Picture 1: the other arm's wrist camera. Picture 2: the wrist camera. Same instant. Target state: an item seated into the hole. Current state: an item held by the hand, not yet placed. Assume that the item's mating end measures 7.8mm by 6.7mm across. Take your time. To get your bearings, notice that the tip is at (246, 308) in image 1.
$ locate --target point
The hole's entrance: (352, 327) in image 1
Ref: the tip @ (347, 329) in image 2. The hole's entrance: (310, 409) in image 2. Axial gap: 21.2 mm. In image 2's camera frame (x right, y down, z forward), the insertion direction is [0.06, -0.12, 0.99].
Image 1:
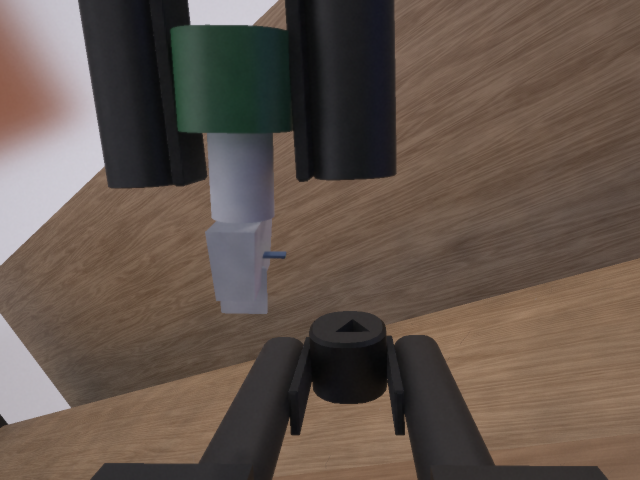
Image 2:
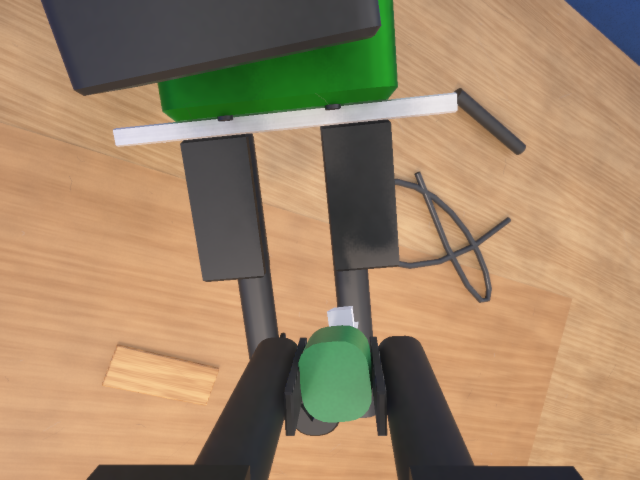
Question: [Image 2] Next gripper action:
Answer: Tilt the item's tail end 4 degrees to the right, pivoting on its tip. Roll it 2 degrees clockwise, as seen from its tail end. Move the item 9.4 mm to the left and 38.9 mm away from the viewer. Then push it straight in.

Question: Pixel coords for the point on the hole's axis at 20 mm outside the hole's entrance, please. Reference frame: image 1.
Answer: (349, 251)

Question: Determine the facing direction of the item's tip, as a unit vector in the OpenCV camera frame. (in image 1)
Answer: [-0.01, 0.96, 0.28]

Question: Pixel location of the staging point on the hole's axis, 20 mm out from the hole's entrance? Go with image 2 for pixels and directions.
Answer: (305, 437)

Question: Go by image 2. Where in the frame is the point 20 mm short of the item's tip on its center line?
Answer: (342, 349)

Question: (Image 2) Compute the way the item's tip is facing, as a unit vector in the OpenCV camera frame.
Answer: [0.13, -0.11, 0.99]

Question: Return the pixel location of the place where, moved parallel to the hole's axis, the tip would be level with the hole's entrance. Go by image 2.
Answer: (347, 312)

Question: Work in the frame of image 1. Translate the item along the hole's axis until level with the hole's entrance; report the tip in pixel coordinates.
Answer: (257, 416)
